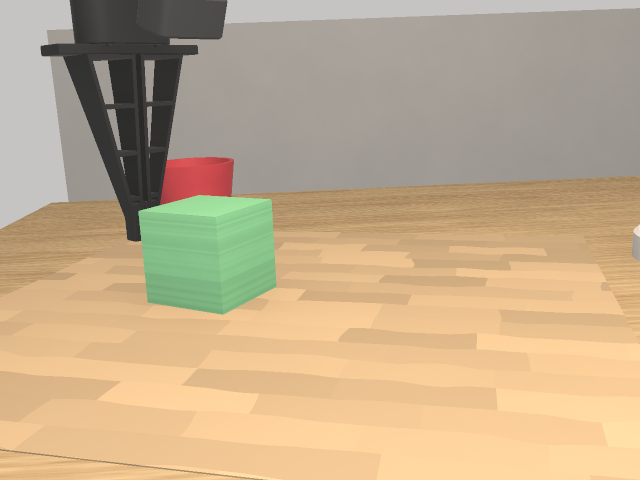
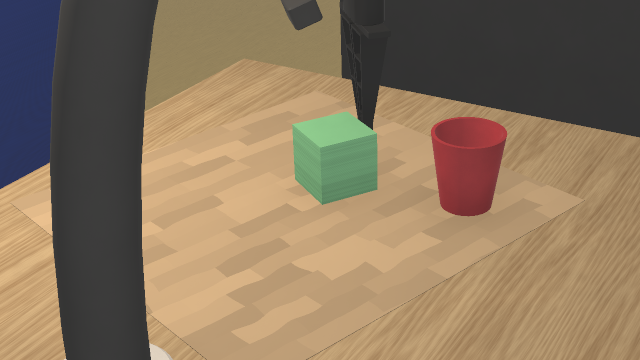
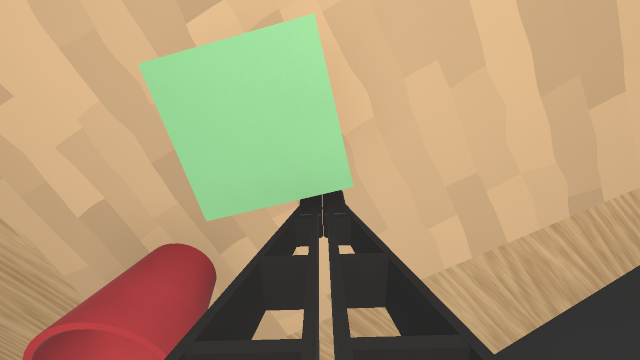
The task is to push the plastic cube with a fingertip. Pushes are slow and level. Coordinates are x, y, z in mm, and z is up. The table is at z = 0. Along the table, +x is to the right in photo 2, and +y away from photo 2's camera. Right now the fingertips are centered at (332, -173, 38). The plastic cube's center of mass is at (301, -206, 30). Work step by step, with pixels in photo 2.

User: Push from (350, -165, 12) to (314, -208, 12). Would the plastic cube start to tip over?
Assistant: Center of mass: (334, 157)
Path: (383, 153) to (349, 174)
The push is 12 mm up, and the edge of the base is 31 mm past the center of mass.
Tipping takes table friction over about 2.6, and most tables have less.
Answer: No
